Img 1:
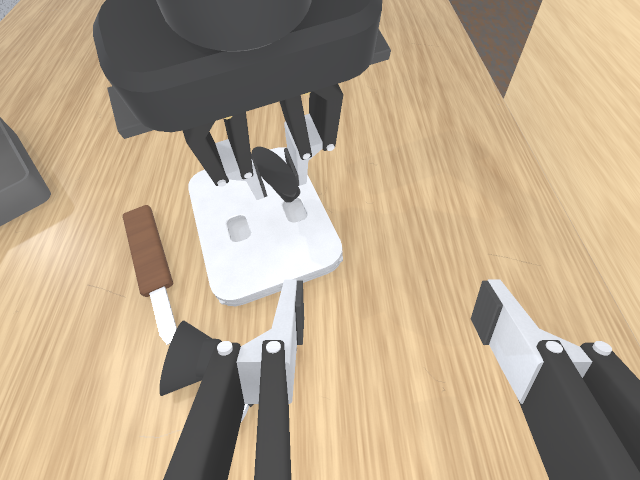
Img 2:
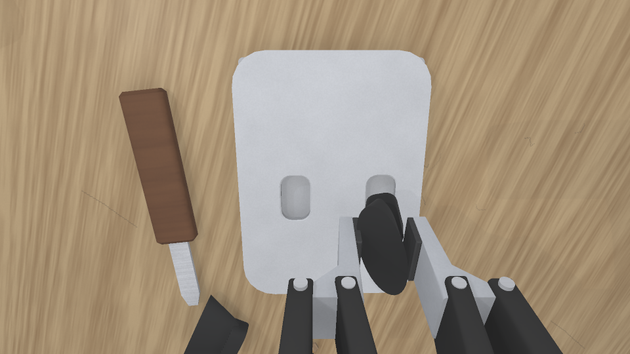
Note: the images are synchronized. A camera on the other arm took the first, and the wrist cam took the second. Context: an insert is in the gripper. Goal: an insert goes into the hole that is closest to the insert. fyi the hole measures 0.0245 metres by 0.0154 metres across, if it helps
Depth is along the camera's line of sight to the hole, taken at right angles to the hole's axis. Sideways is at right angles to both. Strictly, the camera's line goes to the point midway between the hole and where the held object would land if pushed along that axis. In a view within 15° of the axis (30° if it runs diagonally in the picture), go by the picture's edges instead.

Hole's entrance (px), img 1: x=294, y=208
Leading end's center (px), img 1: x=286, y=188
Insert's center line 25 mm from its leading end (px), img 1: x=275, y=172
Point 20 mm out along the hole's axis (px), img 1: x=291, y=191
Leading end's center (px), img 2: x=384, y=213
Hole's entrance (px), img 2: x=380, y=198
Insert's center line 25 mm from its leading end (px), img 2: x=383, y=248
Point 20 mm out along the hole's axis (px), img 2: x=389, y=212
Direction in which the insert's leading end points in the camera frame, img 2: [0.20, -0.50, 0.85]
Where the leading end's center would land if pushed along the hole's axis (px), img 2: x=375, y=196
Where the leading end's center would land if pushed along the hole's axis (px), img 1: x=290, y=209
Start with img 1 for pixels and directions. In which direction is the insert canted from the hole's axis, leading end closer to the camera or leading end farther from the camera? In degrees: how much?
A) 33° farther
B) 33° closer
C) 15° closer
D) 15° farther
D
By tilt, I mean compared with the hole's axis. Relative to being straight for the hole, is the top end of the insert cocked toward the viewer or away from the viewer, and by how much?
Toward the viewer, 15°
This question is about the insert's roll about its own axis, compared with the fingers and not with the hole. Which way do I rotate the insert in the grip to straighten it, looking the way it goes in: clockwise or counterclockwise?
clockwise
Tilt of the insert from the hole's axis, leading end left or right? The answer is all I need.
Right
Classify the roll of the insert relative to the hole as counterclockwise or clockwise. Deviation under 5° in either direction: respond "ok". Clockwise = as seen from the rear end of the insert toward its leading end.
Counterclockwise
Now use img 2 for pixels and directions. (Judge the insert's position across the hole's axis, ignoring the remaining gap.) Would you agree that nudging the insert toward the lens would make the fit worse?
Yes
